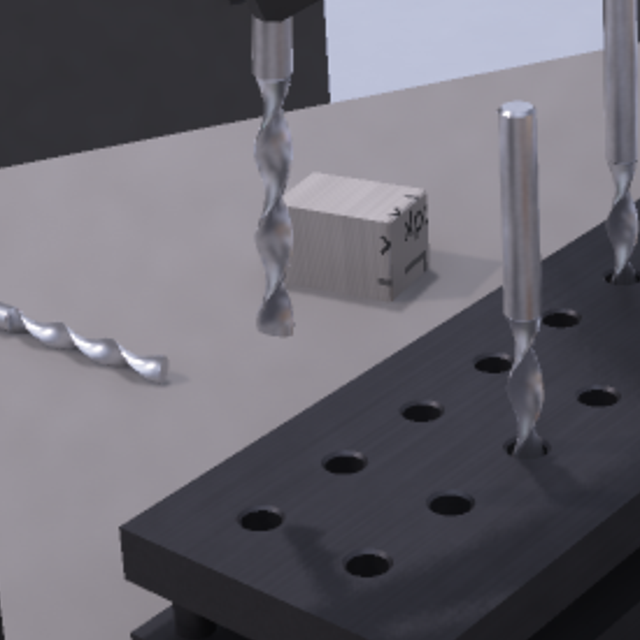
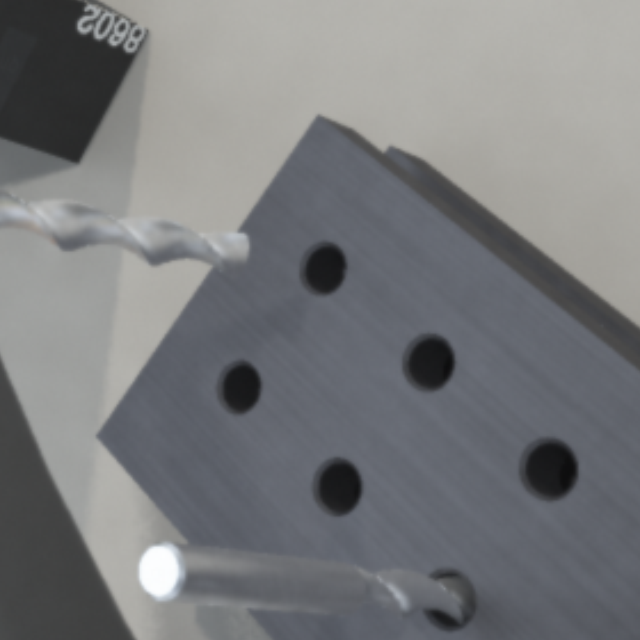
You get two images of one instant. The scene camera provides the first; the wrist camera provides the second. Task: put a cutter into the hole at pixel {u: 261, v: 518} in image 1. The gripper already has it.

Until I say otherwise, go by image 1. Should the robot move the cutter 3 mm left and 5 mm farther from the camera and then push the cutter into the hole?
Not yet. That move goes the wrong way. Swing the cutter's back end 3° left and 5° farther from the camera, pivoting on its leading end. Move the cutter 3 mm left and 5 mm closer to the camera. Then push it straight in.
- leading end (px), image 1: (274, 331)
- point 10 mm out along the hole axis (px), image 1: (254, 442)
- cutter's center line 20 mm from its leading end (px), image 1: (273, 175)
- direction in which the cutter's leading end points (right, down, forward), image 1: [0.05, 0.91, 0.42]
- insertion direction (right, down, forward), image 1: [0.10, 0.93, 0.35]
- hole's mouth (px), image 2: (322, 268)
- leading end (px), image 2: (238, 256)
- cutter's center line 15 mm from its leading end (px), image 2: (127, 236)
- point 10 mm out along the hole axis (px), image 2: (267, 250)
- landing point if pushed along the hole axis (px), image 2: (363, 295)
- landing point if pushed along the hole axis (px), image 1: (287, 495)
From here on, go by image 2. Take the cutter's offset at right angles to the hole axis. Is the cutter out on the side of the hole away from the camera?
No
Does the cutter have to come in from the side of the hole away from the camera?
No
